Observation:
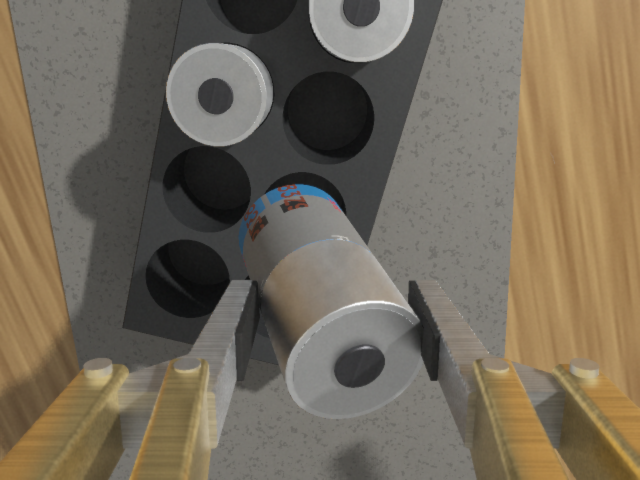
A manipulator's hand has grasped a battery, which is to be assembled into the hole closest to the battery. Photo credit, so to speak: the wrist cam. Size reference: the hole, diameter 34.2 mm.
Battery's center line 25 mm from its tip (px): (314, 276)
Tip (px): (291, 233)
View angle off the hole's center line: 15°
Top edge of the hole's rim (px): (302, 172)
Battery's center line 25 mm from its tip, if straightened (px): (287, 260)
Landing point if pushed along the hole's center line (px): (298, 196)
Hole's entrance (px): (302, 215)
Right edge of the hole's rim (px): (346, 215)
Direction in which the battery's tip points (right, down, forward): [-0.28, -0.48, 0.83]
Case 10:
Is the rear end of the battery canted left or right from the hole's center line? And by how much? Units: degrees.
17° right
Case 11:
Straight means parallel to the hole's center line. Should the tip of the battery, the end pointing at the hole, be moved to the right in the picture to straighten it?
Yes
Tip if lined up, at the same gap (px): (297, 256)
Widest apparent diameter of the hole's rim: 87 px
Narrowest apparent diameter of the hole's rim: 84 px
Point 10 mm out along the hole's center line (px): (301, 222)
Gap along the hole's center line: 48.9 mm
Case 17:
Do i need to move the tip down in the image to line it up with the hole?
Yes
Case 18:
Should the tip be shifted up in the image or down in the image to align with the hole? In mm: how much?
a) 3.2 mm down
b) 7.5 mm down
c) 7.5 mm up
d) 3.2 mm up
b
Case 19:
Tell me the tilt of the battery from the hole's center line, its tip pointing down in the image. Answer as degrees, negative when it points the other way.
-12
